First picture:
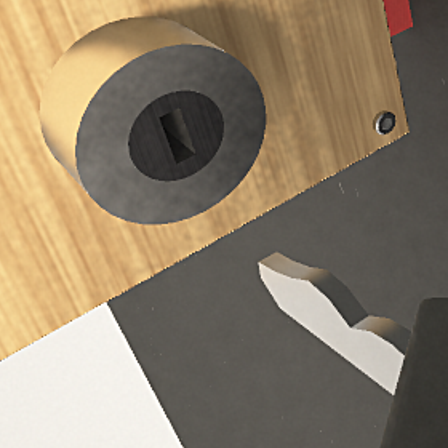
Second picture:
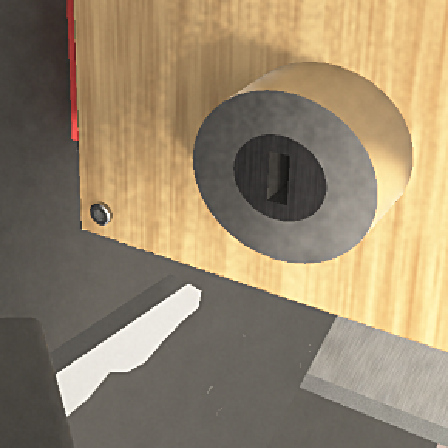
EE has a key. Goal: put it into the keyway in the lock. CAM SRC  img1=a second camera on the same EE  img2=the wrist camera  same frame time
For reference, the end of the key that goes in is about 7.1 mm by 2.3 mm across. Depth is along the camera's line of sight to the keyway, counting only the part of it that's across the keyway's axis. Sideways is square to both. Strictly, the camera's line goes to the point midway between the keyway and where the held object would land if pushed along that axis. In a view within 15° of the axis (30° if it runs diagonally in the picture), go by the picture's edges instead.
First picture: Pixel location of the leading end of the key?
[268, 264]
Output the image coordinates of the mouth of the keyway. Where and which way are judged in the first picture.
[177, 136]
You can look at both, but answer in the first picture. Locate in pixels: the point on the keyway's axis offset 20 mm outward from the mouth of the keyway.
[248, 194]
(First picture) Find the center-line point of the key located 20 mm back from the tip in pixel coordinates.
[390, 353]
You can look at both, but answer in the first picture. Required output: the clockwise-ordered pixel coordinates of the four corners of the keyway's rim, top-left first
[158, 117], [179, 107], [195, 154], [176, 164]
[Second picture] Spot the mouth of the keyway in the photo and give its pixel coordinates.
[278, 178]
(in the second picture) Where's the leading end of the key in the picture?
[190, 294]
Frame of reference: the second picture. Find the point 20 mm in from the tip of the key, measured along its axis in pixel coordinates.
[72, 376]
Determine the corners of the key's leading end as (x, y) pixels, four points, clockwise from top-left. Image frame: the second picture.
[183, 281], [201, 291], [198, 307], [180, 297]
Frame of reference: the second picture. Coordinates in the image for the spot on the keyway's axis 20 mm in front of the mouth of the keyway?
[209, 237]
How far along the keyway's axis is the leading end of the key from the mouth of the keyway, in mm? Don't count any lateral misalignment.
33 mm
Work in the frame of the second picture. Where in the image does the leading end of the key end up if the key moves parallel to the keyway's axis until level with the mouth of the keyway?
[311, 184]
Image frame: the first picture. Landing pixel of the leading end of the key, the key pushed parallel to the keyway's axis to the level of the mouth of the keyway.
[146, 153]
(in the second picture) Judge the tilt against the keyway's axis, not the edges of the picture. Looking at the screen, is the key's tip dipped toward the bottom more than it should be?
Yes
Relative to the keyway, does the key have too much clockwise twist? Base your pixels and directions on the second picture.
Yes.
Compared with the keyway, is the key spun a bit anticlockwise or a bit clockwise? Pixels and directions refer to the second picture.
clockwise
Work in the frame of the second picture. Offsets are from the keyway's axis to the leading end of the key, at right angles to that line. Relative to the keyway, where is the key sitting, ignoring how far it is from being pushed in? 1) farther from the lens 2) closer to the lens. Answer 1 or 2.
2
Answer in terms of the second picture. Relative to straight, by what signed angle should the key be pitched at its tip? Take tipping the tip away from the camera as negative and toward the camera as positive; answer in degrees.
-2°
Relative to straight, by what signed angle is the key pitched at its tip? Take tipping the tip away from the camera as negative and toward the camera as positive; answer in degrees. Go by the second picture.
+2°
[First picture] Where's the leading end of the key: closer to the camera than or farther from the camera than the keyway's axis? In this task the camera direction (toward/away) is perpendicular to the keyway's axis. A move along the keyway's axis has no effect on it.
closer
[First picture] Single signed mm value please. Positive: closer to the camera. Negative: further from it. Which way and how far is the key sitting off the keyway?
2
